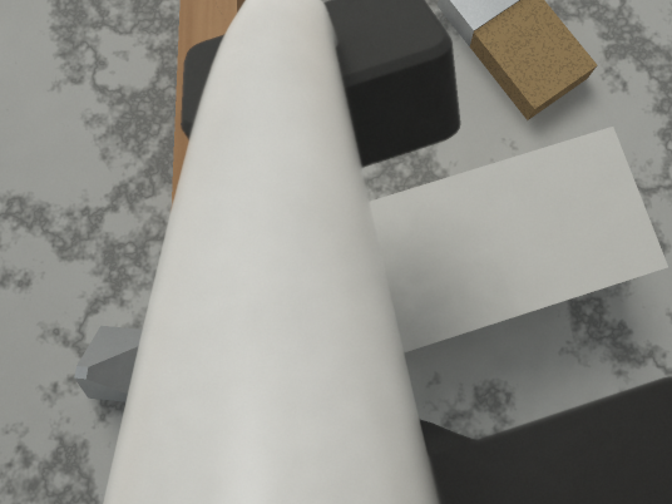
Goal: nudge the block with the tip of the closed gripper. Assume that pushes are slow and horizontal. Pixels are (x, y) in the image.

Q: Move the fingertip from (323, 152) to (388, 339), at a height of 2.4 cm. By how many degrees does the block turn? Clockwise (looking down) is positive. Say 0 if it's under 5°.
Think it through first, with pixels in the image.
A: In the image, it goes mostly down.
The center of mass is at (489, 248).
The push's line passes left of the center of mass.
Pushing down, left of the center of mass, turns it counterclockwise.
Answer: -41
